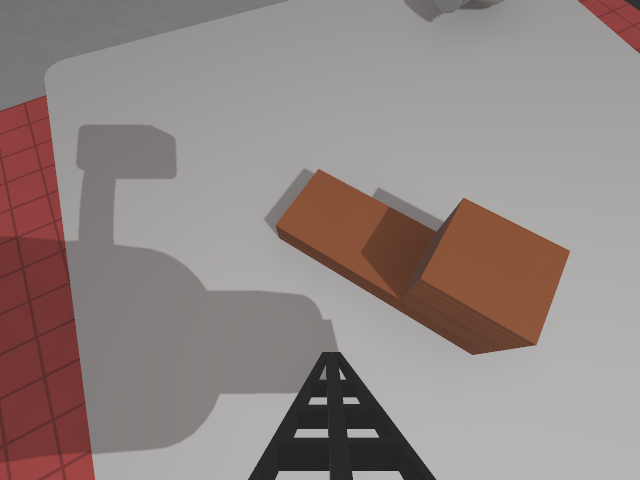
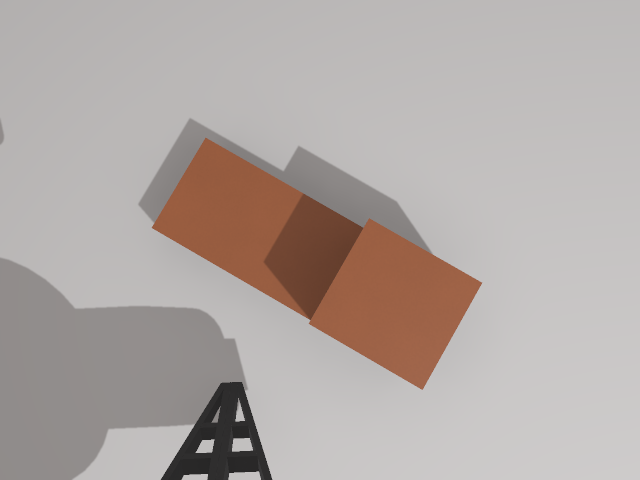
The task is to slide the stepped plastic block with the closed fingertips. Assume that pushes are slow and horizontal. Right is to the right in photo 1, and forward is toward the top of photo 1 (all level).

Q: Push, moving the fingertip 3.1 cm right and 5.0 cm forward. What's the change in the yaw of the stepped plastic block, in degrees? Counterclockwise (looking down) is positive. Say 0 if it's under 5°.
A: -20

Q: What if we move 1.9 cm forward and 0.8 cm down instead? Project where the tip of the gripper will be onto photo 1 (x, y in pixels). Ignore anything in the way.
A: [330, 319]
